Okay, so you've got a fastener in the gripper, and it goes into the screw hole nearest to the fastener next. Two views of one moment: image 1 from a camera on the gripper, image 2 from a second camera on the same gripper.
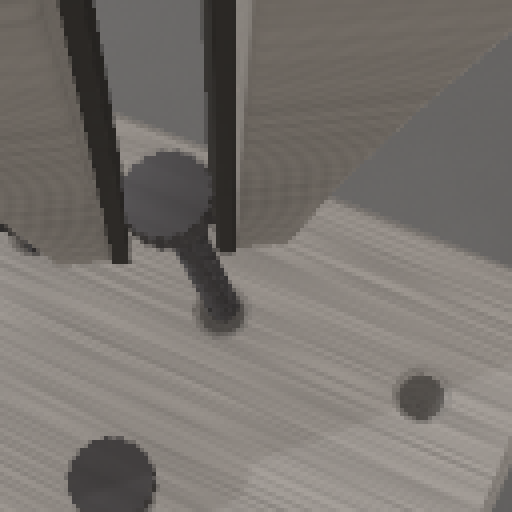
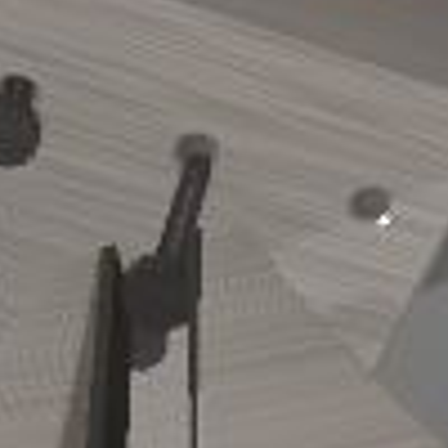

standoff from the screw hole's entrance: 1.6 mm
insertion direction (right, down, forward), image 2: [0.02, -0.36, 0.93]
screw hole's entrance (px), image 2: (196, 154)
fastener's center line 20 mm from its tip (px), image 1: (176, 215)
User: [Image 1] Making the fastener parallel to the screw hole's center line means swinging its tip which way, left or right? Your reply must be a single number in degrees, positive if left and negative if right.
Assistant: +8.0
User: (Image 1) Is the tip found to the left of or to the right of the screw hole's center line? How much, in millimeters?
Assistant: right, 0.2 mm
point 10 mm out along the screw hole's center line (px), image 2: (194, 203)
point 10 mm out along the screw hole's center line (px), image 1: (216, 267)
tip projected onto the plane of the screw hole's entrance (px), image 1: (225, 313)
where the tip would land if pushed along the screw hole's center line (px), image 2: (199, 156)
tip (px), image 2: (199, 163)
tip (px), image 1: (224, 307)
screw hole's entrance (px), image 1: (222, 310)
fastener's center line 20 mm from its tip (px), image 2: (165, 276)
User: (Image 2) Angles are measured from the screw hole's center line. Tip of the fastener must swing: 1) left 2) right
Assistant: 1
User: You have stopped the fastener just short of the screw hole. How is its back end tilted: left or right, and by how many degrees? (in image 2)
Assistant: Left, 7.7°
